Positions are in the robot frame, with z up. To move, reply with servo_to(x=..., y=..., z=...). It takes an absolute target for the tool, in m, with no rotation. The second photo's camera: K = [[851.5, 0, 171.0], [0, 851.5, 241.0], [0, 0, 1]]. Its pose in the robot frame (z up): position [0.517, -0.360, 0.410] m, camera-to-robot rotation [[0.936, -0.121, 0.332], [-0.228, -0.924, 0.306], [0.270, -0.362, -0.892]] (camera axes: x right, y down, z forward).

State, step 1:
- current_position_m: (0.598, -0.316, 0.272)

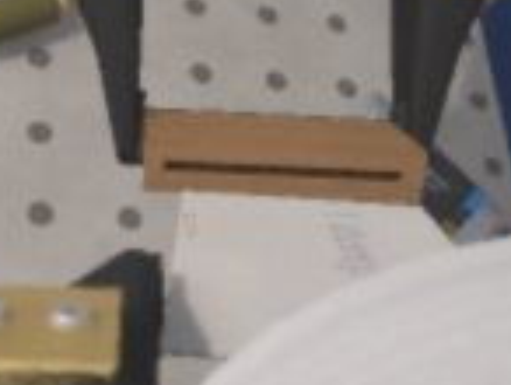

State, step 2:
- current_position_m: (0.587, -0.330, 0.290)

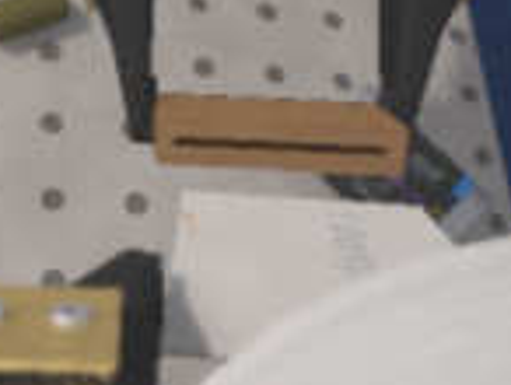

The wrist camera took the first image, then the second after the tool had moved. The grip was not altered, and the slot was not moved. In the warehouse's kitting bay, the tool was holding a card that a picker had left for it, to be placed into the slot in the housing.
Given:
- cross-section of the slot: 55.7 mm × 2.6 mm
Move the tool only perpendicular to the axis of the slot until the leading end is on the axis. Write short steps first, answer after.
Now at (0.587, -0.330, 0.290)
Move by (0.000, 0.004, 0.003)
x: 0.587 + 0.000 = 0.587
y: -0.330 + 0.004 = -0.326
z: 0.290 + 0.003 = 0.293
=> servo_to(x=0.587, y=-0.326, z=0.293)
